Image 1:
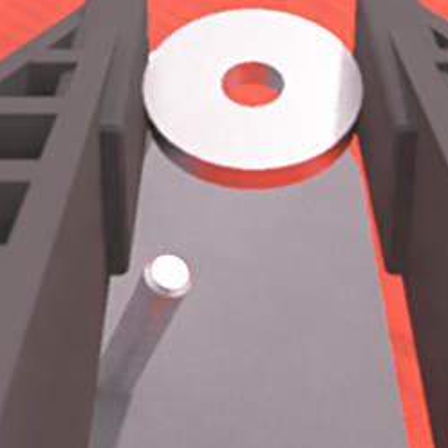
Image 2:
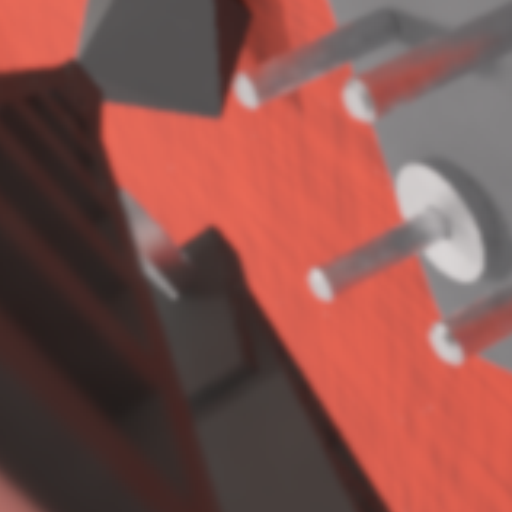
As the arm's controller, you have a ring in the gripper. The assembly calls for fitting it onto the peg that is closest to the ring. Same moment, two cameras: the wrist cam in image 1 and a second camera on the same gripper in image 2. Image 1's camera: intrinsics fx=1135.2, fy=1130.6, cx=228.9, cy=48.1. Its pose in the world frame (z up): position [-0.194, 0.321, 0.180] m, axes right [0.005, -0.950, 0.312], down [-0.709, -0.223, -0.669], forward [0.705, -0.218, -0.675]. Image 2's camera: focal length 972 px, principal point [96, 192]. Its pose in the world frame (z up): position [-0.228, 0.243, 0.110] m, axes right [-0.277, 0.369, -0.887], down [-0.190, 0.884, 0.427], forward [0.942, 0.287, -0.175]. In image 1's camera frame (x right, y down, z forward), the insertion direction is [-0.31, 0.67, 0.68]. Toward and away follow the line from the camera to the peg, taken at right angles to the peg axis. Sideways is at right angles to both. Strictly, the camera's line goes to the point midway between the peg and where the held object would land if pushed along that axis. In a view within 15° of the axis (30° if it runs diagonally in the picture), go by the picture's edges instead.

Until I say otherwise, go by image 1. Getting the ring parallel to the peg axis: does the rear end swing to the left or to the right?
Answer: right
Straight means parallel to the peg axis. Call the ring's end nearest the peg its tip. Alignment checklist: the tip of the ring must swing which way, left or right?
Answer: left
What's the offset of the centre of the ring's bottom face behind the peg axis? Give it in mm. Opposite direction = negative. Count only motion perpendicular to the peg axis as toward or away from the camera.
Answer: +0.8
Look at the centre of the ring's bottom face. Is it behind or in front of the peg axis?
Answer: behind
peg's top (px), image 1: [170, 271]
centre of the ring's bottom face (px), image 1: [252, 107]
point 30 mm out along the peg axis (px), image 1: [236, 144]
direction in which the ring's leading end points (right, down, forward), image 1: [0.00, 0.71, 0.70]
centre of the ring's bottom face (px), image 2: [133, 209]
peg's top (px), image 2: [354, 103]
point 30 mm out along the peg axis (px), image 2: [175, 190]
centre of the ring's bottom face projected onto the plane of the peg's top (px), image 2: [351, 102]
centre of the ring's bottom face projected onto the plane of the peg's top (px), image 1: [170, 266]
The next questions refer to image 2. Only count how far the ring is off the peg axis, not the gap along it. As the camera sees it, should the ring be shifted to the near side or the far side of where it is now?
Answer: the near side
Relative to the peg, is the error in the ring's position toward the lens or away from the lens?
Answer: Away from the lens
